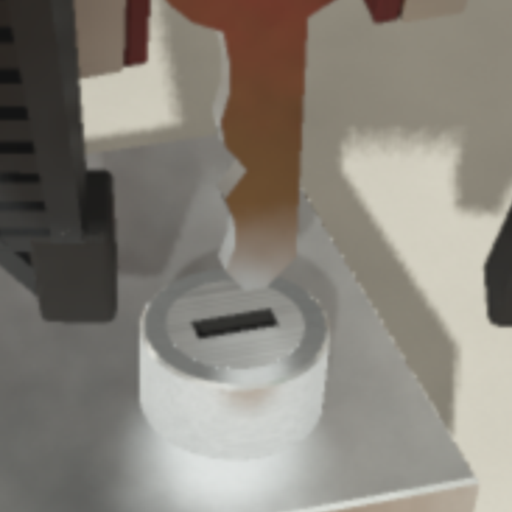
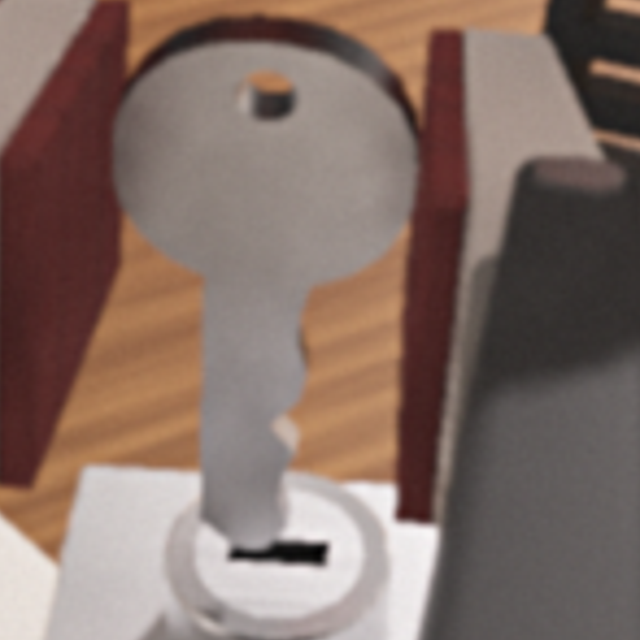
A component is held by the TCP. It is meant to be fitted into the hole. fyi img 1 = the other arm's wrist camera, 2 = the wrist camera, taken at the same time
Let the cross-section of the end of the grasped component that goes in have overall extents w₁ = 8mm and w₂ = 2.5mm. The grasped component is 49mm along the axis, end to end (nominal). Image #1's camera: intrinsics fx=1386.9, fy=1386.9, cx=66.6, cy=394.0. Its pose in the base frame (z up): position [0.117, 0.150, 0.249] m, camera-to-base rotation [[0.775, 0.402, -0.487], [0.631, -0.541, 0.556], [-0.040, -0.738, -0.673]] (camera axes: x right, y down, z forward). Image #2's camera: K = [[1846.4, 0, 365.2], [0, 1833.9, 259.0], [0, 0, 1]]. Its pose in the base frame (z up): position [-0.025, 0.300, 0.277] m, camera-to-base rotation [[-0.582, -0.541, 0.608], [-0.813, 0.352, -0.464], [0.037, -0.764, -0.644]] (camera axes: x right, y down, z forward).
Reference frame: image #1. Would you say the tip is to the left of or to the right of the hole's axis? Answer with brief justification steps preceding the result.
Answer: Tip at (252, 280), hole at (234, 323)
Gap along the axis ≈ 3.7 mm
Pushed straight in, it lands at (250, 309)
Its miss has a component of 15.3 px to the right
Scale that way ≈ 9.9 px/mm
Offset = 15.3 / 9.9 = 1.5 mm
Final answer: Right
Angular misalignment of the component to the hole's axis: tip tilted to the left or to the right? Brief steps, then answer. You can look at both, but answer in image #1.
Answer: Tip at (252, 280)
20 mm back along its center line: (257, 107)
If it were straight, that would be at (263, 105)
The difference has a component of 6.7 px to the left
At about 11.11 px/mm, that's 6.7 / 11.11 = 0.6 mm
Its upper end leans asin(0.6 / 20) = 2° that way, so its tip points to the right
Final answer: Right
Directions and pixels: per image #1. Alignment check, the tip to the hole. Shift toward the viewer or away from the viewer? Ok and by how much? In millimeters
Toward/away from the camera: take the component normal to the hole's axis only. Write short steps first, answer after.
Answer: Image #1: tip at (252, 280), hole at (234, 323)
Image #2: tip at (249, 536), hole at (278, 551)
Let g be the gap along the axis, d the offset away from image #1's camera, and s the offset to the right in image #1
s ≈ 1.5 mm
In image #1 it looks 4.4 mm out along the axis: 0.77 g + 0.63 d = 4.4
In image #2 it looks 1.2 mm out along the axis: 0.65 g - 0.69 d + 0.31 s = 1.2
Solving: g = 3.7 mm, d = 2.4 mm
Final answer: Toward, 2.4 mm
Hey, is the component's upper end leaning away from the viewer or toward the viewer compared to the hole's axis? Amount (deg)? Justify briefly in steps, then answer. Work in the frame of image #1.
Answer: If it were straight, the component would be seen about 52° from end-on
It's seen about 51° from end-on
Its upper end leans 52 - 51 = 1° toward the viewer, so its tip points away from the viewer
Final answer: Toward, 1 deg
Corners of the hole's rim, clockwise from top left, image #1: (190, 321), (270, 308), (279, 326), (198, 339)
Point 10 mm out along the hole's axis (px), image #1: (239, 243)
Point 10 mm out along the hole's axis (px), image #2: (279, 469)
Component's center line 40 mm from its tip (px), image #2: (267, 143)
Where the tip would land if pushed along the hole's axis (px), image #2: (249, 566)
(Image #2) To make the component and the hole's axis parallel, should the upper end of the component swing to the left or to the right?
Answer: Left
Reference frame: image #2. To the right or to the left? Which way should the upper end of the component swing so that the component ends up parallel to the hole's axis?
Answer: Left
